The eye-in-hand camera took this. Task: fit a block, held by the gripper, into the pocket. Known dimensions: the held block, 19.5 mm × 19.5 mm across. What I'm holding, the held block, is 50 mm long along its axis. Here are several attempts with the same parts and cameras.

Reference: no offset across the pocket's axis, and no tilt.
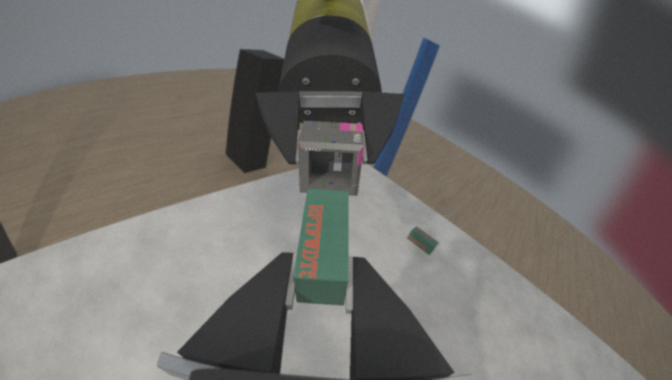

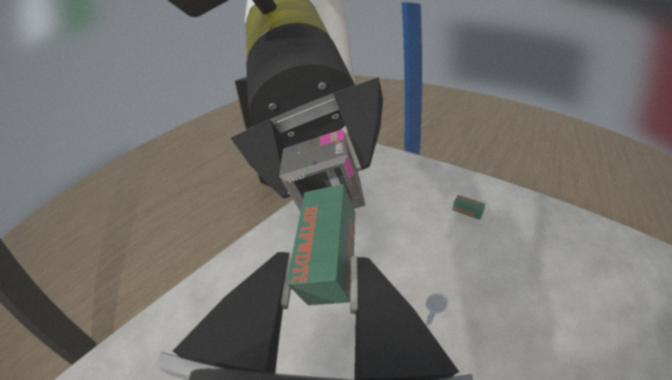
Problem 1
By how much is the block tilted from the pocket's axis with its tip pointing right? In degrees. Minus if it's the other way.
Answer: +8

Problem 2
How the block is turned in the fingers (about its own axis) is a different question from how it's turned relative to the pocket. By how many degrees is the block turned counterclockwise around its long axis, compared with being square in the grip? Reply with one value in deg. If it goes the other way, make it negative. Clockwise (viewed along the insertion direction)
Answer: +22

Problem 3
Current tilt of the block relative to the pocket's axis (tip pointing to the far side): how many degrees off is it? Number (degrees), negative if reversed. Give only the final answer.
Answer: -2

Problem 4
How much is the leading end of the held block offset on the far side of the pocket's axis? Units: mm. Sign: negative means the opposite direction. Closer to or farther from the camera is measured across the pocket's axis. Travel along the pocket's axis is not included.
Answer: -3.0
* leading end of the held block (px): (330, 201)

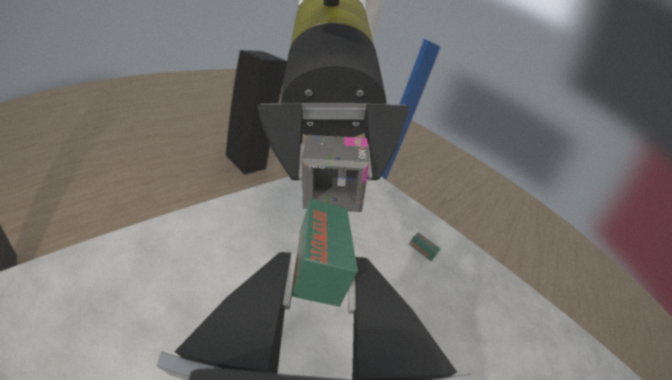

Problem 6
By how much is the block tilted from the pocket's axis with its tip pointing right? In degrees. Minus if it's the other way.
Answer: -3

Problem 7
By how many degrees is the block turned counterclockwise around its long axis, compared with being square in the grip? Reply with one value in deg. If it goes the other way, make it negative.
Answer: -15

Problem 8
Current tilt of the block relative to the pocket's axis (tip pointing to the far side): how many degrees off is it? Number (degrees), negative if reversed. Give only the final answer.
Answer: +17

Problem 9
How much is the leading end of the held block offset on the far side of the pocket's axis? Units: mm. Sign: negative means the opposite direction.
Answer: +4.2
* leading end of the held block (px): (323, 219)

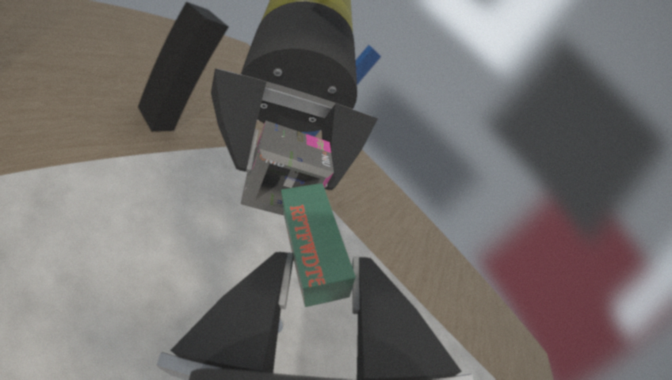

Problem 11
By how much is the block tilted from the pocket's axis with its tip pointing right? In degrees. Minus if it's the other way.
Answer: -11

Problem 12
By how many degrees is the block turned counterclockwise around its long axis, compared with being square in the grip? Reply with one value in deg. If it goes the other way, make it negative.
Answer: -1

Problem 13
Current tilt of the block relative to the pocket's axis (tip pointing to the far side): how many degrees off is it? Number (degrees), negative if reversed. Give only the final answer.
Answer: -3

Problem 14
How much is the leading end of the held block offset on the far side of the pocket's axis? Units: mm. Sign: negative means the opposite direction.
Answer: +3.1
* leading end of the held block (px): (302, 200)

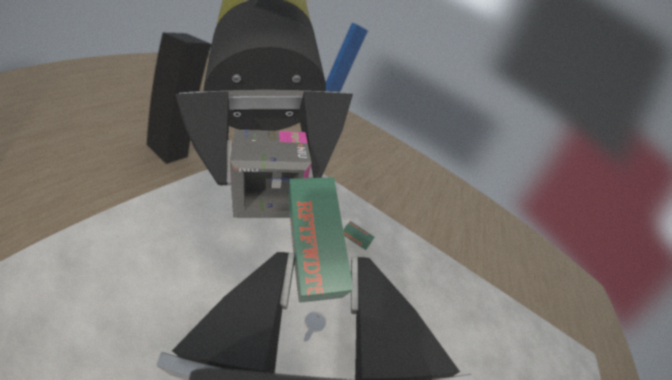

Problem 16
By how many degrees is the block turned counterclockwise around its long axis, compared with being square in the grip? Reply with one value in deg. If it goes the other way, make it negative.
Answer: -8

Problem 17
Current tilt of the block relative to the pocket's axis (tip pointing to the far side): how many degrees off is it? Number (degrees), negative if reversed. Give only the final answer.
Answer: -18

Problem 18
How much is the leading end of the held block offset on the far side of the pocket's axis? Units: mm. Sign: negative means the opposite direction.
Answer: -2.3
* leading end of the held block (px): (310, 188)

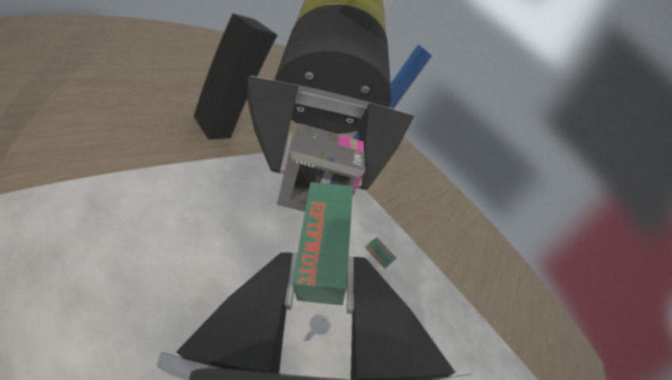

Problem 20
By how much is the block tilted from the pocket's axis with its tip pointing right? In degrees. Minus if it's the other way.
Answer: +1

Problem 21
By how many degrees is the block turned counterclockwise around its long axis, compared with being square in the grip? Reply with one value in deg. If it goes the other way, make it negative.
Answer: 0

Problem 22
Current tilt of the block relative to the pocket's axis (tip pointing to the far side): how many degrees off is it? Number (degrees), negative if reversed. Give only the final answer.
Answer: -7
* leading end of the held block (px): (331, 197)

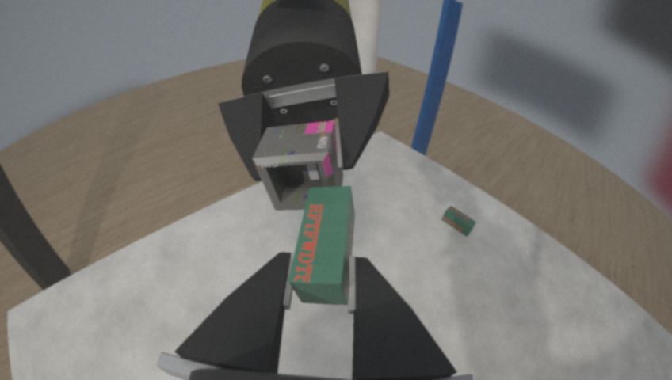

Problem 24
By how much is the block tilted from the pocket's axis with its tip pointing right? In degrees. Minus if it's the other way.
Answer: +1

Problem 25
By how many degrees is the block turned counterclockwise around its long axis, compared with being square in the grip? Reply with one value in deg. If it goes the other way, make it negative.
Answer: +11

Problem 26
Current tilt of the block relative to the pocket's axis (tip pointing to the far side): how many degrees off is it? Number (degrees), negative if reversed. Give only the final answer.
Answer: +1

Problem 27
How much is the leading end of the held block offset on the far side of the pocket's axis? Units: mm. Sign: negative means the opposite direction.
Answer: +3.8
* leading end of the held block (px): (333, 200)

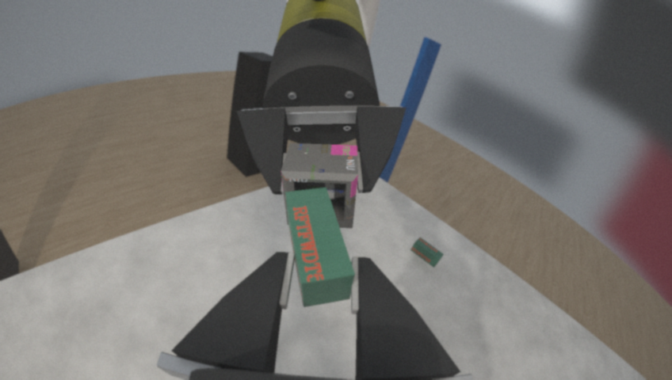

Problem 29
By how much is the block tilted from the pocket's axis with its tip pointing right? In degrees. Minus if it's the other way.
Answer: -16

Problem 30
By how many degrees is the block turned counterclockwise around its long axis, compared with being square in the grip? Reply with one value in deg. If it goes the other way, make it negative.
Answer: 0
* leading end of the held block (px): (306, 204)
